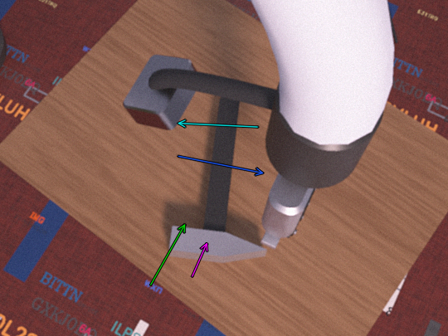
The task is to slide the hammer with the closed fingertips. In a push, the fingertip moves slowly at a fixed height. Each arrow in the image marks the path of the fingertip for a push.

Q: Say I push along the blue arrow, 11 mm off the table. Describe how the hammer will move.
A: It slides, and turns clockwise by about 40° (seen from above).
